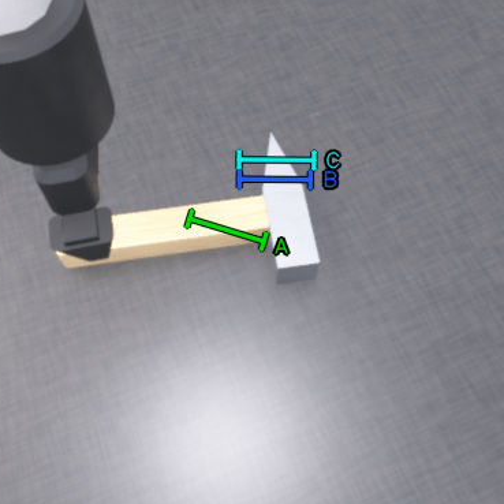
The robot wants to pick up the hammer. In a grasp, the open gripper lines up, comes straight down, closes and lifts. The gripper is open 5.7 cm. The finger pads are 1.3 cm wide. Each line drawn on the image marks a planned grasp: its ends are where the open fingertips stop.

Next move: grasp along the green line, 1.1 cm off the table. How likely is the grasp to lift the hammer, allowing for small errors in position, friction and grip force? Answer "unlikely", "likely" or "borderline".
unlikely
